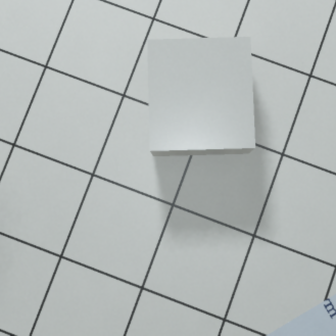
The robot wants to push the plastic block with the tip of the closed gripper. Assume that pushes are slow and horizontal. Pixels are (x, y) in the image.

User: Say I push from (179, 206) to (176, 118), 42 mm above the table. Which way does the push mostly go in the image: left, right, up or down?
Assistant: up

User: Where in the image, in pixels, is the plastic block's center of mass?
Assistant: (199, 98)

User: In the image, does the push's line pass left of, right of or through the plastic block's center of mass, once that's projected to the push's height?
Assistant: Left of it

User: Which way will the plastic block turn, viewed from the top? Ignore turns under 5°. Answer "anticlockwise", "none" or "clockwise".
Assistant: clockwise
